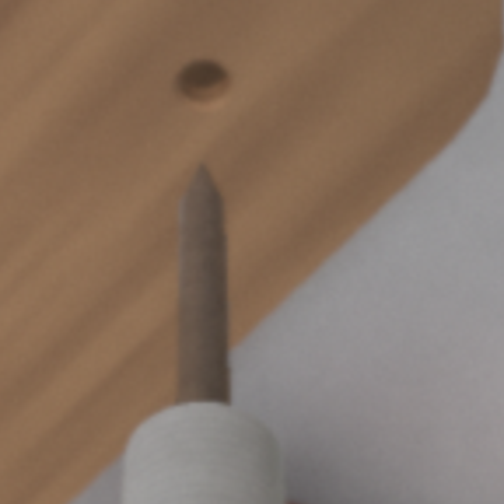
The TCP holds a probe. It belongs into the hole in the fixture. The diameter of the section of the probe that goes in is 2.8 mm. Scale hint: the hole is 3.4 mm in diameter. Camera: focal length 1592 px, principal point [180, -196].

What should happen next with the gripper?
It's lined up and straight, so slide it straight in.
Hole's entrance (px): [204, 85]
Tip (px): [202, 165]
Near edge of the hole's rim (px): [204, 64]
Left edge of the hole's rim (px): [179, 85]
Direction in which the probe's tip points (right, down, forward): [0.01, -0.39, 0.92]
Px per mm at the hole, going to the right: 14.8
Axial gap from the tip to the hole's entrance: 10 mm
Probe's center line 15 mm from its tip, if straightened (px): [205, 336]
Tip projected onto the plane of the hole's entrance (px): [200, 79]
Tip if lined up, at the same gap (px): [206, 172]
